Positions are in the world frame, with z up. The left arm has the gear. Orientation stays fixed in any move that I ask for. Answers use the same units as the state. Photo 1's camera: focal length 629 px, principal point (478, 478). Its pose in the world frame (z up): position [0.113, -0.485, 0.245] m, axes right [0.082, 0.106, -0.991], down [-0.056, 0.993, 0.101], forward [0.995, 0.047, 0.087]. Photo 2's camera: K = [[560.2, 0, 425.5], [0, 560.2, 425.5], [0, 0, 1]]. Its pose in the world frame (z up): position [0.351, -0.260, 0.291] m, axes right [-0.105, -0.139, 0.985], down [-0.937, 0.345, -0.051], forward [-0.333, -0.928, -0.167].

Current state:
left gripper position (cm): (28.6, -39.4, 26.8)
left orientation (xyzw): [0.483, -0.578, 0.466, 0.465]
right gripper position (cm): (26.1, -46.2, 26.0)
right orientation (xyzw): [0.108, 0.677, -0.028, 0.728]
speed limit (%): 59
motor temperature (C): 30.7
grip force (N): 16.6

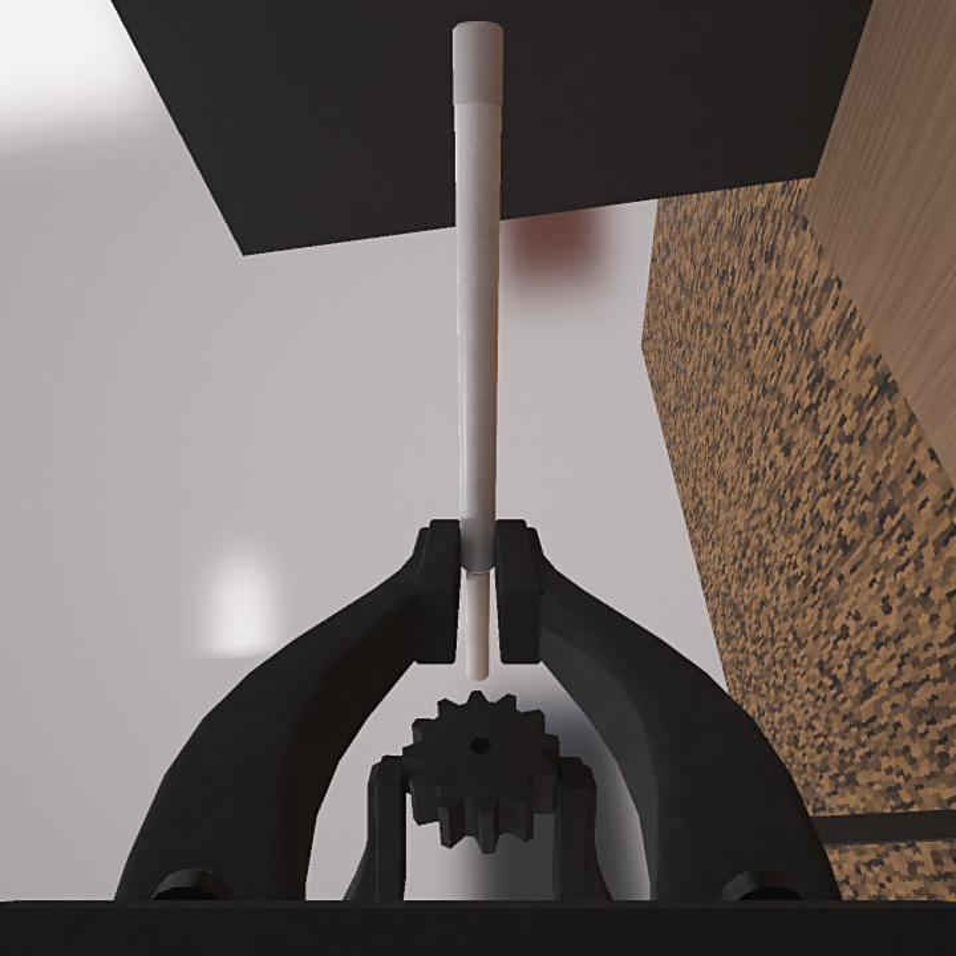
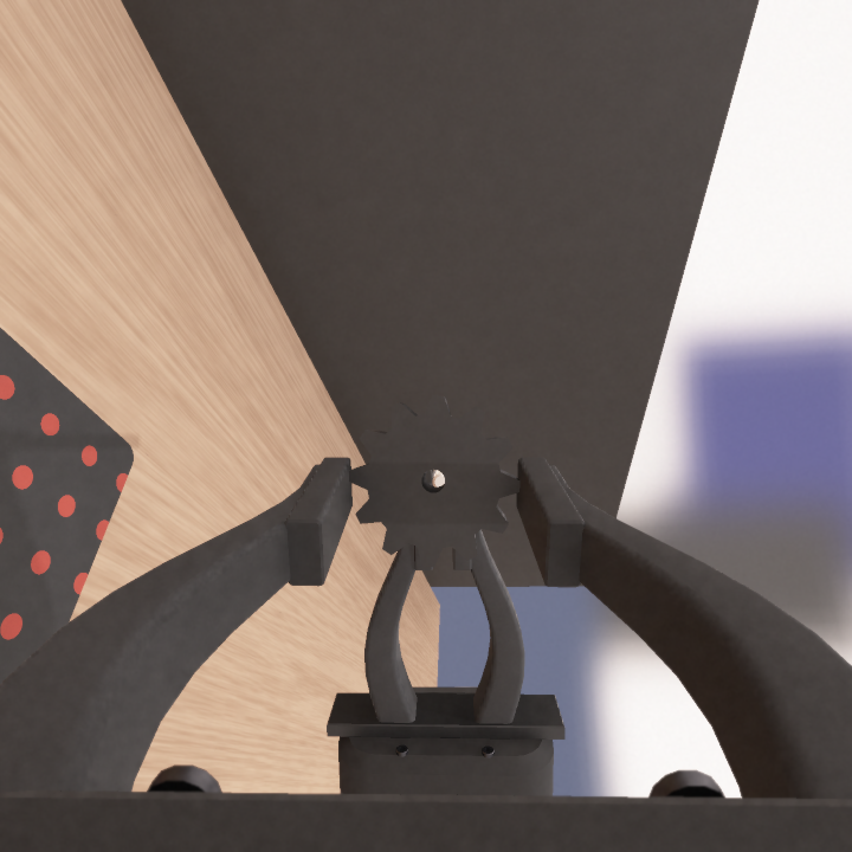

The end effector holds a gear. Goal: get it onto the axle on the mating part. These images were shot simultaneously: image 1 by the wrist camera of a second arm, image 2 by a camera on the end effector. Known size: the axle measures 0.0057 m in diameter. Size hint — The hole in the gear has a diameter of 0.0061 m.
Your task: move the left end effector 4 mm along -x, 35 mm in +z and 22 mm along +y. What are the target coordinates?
(28.2, -37.2, 30.3)
